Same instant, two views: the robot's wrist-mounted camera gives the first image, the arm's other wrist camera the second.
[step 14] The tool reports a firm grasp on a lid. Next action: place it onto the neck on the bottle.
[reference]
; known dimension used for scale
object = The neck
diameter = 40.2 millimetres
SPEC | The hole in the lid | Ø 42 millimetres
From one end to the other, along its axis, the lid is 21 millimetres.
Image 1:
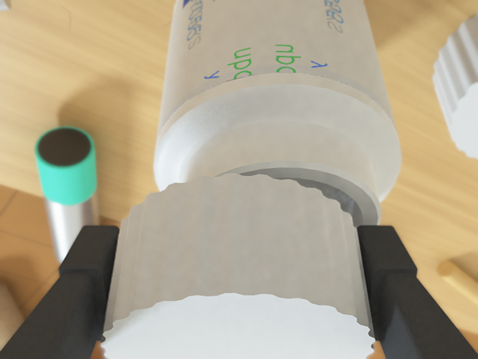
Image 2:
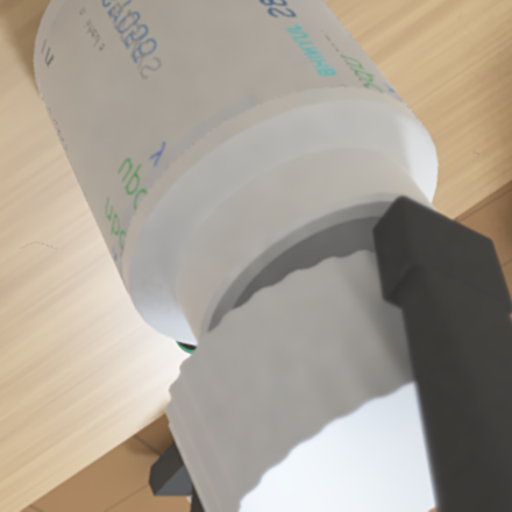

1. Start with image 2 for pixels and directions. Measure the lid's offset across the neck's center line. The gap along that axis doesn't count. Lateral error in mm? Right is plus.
-7 mm
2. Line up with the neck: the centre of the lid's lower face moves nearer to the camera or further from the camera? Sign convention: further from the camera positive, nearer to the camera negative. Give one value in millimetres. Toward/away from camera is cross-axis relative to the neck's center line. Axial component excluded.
-5
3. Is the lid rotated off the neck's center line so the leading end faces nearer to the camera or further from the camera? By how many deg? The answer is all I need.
0 deg
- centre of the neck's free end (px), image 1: (279, 229)
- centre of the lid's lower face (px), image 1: (238, 247)
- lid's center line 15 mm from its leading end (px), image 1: (238, 321)
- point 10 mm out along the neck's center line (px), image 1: (281, 274)
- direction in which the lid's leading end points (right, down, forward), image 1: [0.00, -0.78, 0.62]
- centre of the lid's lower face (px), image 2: (311, 358)
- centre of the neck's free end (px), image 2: (329, 297)
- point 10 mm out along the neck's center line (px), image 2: (361, 350)
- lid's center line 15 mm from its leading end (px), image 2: (359, 442)
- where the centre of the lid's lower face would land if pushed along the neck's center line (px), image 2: (298, 335)
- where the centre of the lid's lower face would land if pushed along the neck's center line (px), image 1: (238, 227)
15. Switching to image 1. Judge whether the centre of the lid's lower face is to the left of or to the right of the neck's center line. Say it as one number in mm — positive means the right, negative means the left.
-8
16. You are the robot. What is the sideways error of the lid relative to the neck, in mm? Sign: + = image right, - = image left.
-8 mm
